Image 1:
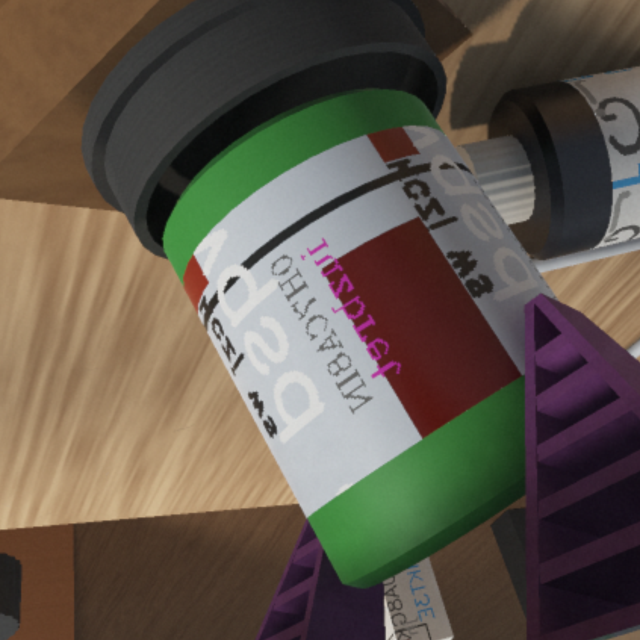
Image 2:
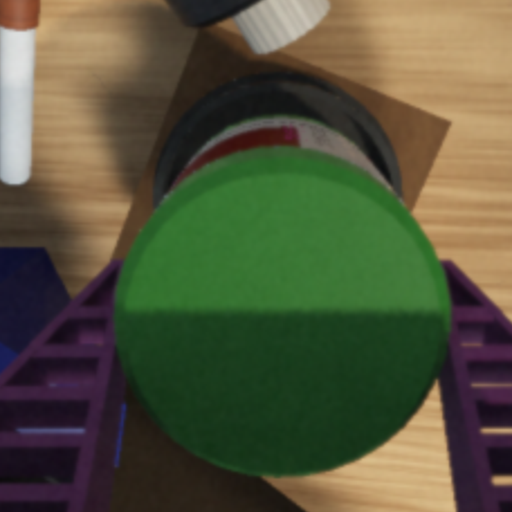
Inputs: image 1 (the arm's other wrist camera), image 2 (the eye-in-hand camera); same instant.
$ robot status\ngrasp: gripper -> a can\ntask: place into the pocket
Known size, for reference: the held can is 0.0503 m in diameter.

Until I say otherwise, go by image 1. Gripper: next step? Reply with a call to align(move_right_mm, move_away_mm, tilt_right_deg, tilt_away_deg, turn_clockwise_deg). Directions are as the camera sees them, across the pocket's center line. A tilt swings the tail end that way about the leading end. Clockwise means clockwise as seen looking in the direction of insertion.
align(1.9, 1.3, 0, 0, 0)
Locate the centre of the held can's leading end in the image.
(299, 179)
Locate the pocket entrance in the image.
(302, 165)
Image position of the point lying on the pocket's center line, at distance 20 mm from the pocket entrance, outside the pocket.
(360, 258)
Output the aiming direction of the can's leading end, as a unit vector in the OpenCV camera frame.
[-0.53, -0.82, 0.24]
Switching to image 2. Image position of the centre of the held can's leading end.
(279, 219)
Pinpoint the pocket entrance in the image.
(278, 207)
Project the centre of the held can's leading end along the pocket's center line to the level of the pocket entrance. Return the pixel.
(279, 216)
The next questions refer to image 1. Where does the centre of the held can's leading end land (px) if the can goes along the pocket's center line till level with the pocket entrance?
(292, 167)
